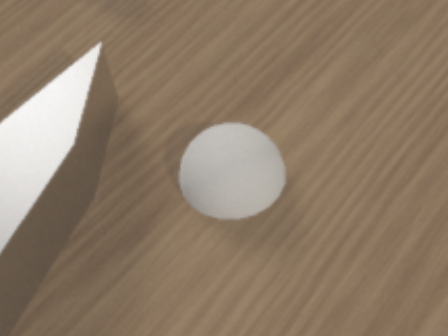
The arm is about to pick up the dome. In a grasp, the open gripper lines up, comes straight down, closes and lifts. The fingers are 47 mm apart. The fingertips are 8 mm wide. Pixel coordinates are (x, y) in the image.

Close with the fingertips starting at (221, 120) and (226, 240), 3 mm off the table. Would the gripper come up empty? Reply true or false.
false
